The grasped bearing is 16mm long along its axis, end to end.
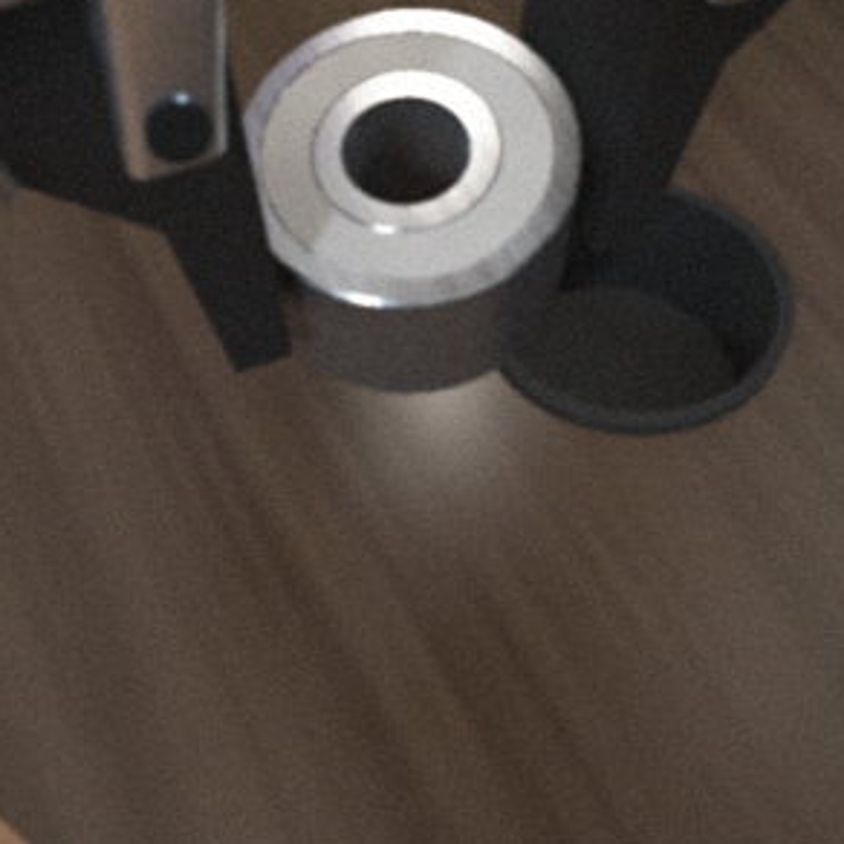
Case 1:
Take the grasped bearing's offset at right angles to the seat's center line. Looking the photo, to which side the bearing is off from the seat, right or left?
Left

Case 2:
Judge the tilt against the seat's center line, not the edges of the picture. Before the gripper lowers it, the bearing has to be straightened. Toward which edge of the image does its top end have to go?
Left

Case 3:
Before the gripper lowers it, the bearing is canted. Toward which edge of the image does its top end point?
Right

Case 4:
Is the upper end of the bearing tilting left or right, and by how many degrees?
Right, 2 degrees

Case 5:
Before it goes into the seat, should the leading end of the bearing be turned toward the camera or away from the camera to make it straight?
toward
